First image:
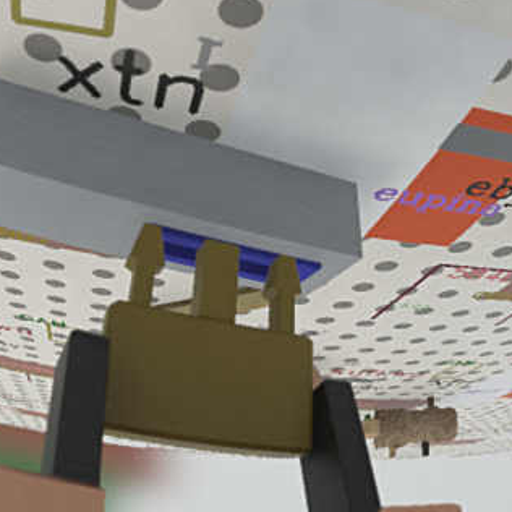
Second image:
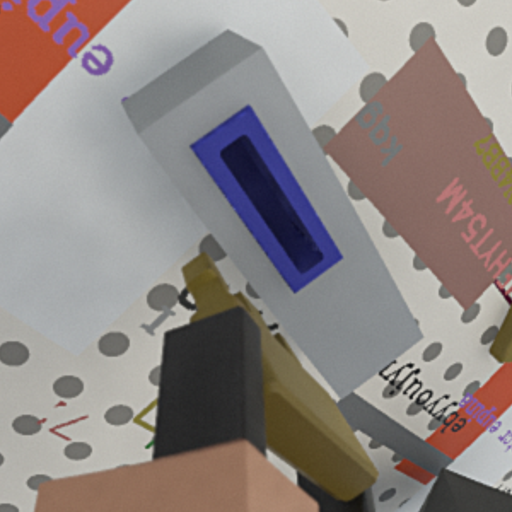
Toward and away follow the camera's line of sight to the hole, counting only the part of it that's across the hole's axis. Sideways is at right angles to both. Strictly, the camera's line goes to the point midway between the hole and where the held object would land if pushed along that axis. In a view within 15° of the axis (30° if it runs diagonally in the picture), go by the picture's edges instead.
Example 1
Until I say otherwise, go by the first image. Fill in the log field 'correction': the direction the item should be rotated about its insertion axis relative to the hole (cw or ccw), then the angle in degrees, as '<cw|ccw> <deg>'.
cw 3
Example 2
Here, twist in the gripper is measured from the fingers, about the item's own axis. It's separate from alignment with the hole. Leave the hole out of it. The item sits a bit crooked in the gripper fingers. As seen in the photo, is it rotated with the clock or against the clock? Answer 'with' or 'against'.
against
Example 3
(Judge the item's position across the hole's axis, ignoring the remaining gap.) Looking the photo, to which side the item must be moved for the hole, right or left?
Right
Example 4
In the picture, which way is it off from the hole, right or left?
left
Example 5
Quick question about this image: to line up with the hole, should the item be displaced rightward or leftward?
It should be displaced rightward.
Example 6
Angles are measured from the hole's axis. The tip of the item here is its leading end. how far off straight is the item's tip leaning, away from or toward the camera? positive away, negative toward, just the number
+2°
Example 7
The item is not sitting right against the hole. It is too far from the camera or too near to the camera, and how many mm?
Too near to the camera, by 20.0 mm.
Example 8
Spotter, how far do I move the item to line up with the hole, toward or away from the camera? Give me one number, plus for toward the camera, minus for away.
-20.0 mm
